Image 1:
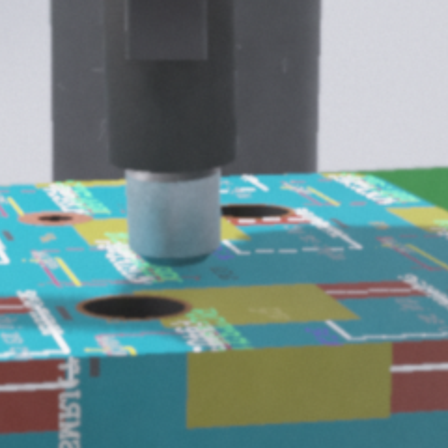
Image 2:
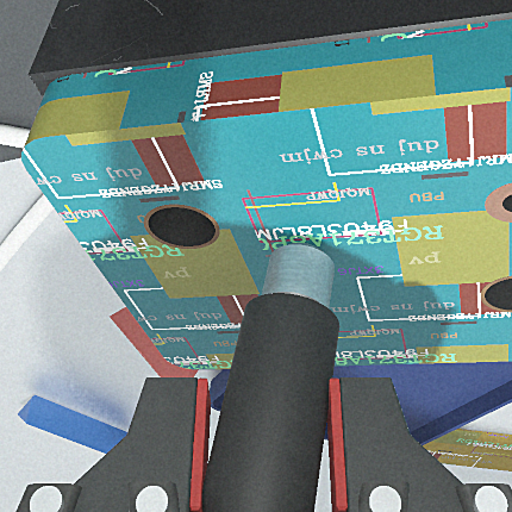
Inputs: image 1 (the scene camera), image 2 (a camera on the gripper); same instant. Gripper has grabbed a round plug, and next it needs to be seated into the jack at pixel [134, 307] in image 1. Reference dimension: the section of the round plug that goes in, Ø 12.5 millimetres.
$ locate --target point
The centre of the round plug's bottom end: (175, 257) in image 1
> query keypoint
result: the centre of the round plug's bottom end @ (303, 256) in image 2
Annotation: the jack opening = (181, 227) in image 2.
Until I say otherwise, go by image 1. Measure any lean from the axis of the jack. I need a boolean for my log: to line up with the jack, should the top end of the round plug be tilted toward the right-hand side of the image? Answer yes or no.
yes
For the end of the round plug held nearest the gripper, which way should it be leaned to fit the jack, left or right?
right
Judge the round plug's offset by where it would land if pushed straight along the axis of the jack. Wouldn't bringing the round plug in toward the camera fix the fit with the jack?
Yes
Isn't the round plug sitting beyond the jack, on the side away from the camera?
Yes
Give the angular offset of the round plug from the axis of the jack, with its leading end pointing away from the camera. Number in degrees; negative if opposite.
6
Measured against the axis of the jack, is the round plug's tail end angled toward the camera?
yes
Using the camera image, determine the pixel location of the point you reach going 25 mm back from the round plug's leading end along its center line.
(170, 74)
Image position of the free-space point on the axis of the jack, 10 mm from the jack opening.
(134, 227)
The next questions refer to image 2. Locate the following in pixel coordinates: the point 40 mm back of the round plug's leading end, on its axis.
(264, 464)
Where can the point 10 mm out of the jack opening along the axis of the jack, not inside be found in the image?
(173, 272)
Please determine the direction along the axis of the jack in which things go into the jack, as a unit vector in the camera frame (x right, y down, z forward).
[0.08, -0.76, 0.65]
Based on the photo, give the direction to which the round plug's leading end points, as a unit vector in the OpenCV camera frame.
[0.18, -0.73, 0.66]
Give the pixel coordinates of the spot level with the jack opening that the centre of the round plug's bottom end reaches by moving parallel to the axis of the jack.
(303, 249)
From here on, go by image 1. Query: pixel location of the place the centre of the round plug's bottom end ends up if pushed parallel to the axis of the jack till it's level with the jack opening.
(174, 268)
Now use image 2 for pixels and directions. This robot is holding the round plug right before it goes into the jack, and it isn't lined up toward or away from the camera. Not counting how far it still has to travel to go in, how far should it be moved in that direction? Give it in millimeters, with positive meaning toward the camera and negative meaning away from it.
+2.5 mm
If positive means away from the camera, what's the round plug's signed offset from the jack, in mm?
+2.5 mm
